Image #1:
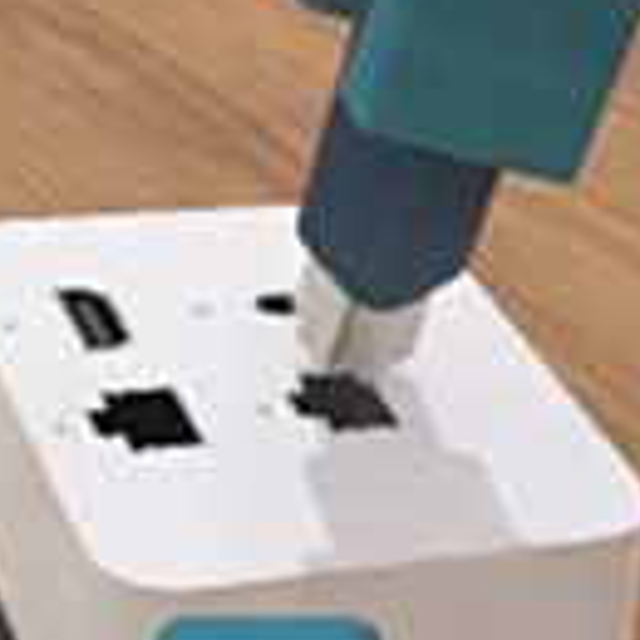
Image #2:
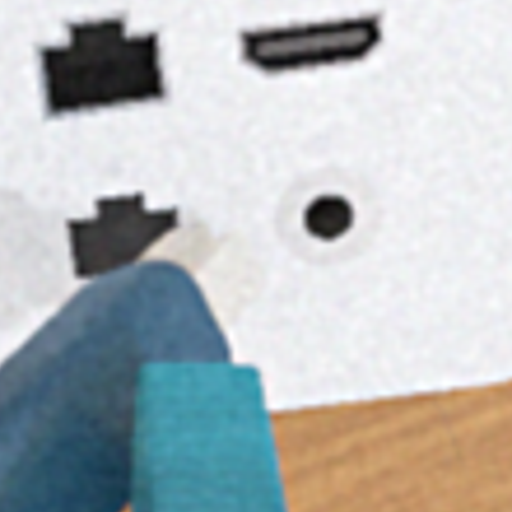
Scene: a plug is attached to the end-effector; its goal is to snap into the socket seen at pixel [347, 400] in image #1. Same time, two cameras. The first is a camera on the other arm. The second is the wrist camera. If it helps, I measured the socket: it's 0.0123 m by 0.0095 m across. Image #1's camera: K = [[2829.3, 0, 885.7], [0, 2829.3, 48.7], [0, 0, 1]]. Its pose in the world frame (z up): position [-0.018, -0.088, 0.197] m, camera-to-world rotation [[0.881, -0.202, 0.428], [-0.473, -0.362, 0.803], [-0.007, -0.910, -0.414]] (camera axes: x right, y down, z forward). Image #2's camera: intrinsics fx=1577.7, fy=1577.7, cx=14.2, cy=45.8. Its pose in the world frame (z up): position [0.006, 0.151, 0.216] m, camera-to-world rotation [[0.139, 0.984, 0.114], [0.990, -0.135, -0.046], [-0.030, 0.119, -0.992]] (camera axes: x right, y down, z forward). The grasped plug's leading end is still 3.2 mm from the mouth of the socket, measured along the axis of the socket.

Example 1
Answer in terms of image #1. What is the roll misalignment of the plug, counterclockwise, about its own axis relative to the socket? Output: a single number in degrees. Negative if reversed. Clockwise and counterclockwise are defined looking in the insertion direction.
23
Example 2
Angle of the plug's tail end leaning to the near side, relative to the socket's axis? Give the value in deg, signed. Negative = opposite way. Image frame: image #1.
27
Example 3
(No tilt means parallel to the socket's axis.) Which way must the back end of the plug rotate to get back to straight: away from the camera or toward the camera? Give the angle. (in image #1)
Away from the camera, 27°
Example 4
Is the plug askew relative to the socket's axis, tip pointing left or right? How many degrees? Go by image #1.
8° left
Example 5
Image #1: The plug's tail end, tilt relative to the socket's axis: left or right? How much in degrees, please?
8° right
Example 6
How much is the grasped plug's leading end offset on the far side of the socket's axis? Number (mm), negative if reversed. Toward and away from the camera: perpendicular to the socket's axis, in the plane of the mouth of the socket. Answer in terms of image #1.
9.1
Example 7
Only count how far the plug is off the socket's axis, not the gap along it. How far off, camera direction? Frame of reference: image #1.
9.1 mm too far from the camera.
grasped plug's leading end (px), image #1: (351, 331)
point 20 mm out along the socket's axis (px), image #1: (367, 218)
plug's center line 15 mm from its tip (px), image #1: (381, 243)
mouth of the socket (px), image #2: (125, 243)
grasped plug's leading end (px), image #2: (210, 270)
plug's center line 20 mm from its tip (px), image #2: (133, 354)
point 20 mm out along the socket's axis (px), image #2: (138, 330)
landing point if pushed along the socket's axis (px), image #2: (207, 257)
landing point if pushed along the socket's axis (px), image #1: (348, 359)
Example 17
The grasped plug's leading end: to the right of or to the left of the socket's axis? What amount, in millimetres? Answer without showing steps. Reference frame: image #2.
8.4 mm right
